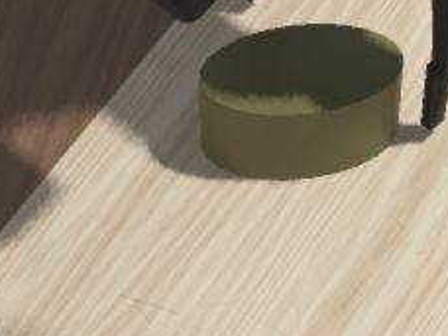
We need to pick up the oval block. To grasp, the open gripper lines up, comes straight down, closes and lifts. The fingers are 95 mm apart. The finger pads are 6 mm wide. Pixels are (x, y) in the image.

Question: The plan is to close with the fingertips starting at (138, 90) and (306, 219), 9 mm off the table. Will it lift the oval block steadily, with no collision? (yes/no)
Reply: no
